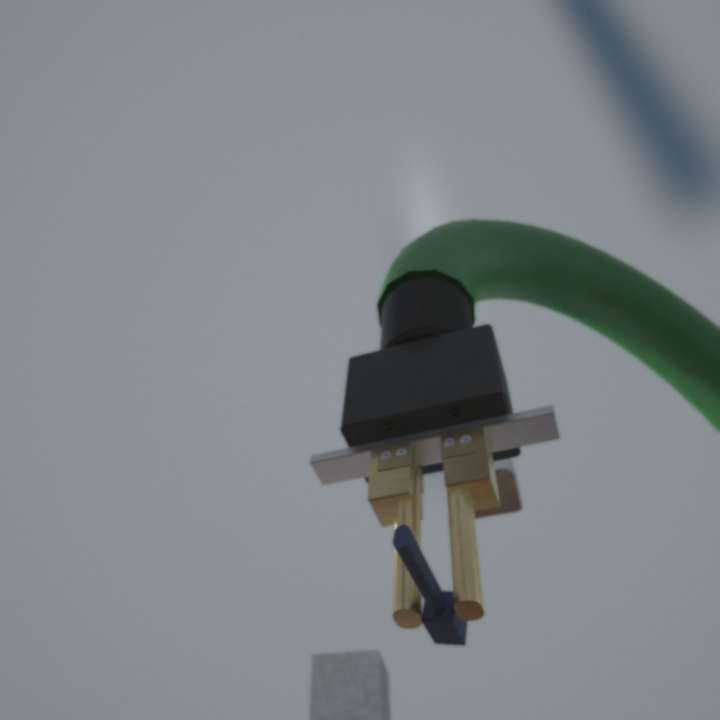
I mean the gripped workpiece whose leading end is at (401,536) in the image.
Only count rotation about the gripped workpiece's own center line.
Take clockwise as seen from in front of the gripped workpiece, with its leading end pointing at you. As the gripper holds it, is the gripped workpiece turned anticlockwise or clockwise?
Clockwise

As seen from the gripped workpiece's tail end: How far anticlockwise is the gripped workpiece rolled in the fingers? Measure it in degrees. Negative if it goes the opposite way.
10.1

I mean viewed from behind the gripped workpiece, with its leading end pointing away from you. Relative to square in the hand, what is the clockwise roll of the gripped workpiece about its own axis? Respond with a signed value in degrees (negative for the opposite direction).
-10.1
